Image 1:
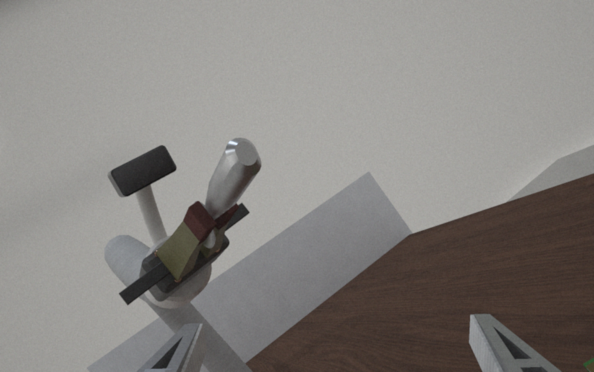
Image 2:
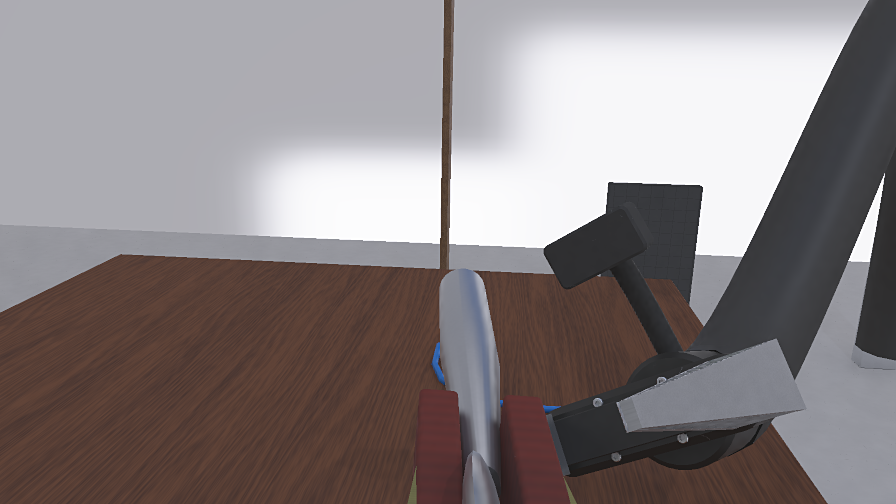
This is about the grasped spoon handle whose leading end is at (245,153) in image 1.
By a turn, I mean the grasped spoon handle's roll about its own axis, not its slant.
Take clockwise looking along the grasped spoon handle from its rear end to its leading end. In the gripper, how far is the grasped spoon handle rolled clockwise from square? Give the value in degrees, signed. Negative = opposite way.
-15.5
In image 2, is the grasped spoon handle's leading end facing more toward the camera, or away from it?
Away
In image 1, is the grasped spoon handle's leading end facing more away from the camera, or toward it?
Toward
